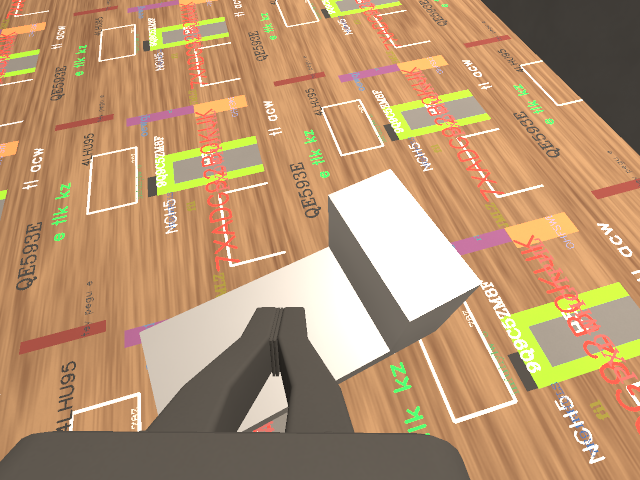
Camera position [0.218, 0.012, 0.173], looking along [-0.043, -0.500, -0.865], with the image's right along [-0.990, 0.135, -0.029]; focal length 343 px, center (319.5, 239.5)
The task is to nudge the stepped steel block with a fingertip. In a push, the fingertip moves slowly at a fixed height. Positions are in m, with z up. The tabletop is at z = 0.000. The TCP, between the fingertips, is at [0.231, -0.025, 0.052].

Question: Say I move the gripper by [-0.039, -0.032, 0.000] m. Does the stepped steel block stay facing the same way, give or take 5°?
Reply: Yes

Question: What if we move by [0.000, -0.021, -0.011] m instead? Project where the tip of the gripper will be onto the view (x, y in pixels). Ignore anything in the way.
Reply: [280, 282]

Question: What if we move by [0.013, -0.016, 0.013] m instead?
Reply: [236, 272]
